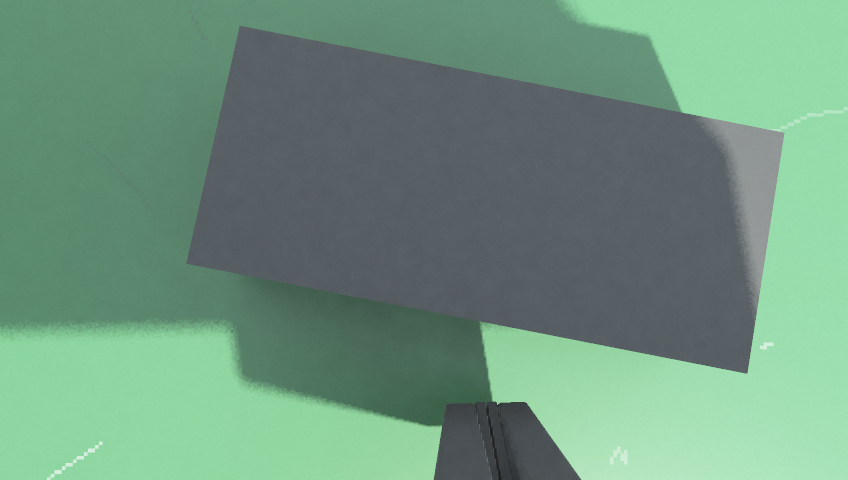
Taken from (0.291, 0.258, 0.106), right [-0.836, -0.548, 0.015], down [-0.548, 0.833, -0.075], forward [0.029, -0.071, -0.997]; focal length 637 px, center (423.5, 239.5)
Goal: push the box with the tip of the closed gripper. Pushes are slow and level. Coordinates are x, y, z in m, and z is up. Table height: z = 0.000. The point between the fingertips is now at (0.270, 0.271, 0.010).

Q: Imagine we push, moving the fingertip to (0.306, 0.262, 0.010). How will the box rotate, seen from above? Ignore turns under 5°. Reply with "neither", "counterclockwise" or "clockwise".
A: clockwise
